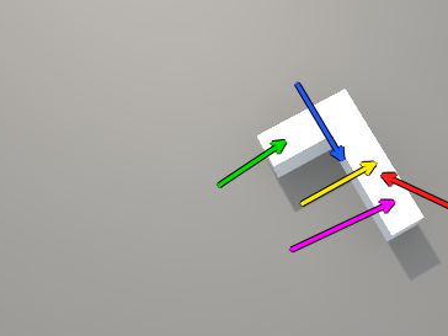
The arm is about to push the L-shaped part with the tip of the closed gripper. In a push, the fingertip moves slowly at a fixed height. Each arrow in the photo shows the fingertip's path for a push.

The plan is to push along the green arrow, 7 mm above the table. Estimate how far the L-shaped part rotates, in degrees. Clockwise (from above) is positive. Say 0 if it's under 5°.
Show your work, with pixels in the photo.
The push goes from (219, 185) to (283, 142).
In the photo, it goes mostly right.
The center of mass is at (345, 159).
The push's line passes above the center of mass.
Pushing right, above the center of mass, turns it clockwise.
Answer: 14
